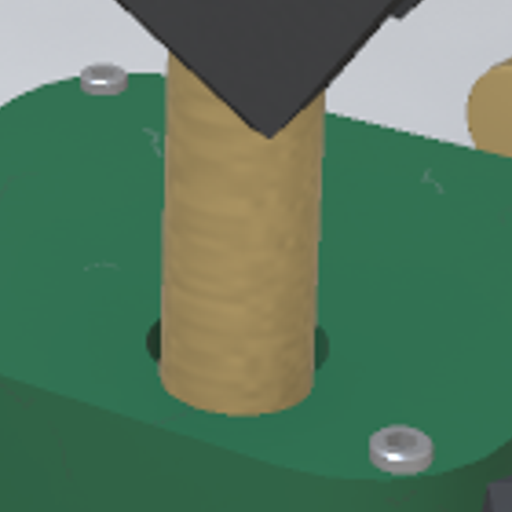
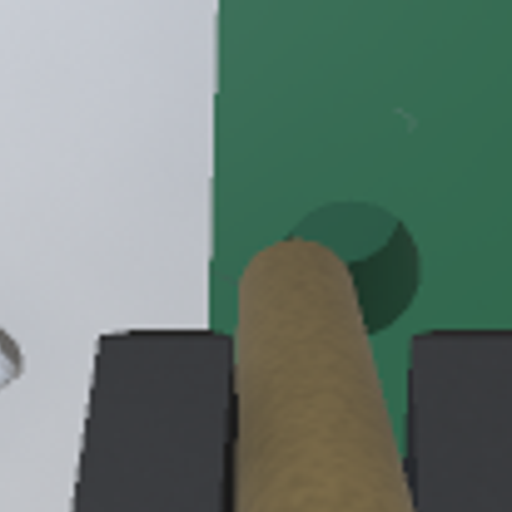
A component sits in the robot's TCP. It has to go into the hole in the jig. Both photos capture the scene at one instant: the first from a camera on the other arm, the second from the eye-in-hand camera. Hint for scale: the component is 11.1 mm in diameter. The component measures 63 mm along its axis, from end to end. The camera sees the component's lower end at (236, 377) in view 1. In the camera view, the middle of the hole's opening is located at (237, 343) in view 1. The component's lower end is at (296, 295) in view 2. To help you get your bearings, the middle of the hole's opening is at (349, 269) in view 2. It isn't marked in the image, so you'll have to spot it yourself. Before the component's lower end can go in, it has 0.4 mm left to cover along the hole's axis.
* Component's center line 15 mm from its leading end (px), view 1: (242, 188)
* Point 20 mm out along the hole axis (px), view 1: (240, 99)
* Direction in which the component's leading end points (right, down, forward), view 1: [0.00, 0.96, 0.29]
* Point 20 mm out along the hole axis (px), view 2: (357, 339)
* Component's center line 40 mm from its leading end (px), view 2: (319, 476)
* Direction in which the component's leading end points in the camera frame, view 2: [-0.07, -0.10, 0.99]
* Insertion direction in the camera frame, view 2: [-0.03, -0.10, 0.99]
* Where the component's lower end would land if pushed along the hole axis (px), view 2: (296, 294)
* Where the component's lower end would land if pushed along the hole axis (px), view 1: (236, 381)
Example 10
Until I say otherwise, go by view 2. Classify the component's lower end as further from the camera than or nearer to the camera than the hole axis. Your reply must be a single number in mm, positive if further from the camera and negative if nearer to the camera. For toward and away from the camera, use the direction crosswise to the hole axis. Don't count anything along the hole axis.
2.2
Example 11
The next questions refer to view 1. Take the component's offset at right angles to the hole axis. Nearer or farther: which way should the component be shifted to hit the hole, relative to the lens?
Farther
